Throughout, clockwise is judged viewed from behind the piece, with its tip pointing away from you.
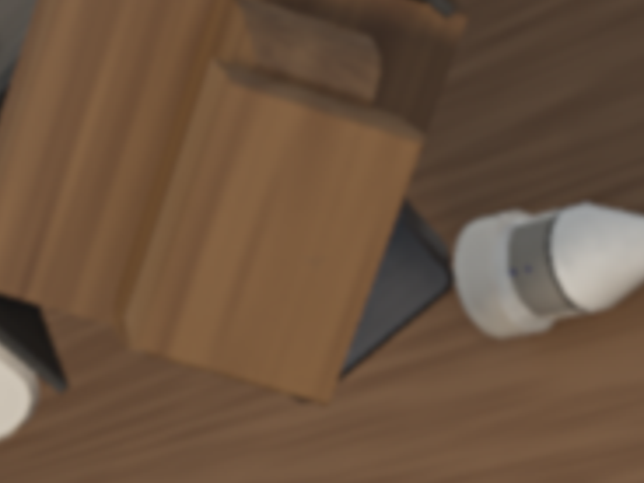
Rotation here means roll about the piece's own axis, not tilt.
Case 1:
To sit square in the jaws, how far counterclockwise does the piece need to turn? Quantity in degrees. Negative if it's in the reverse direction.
27
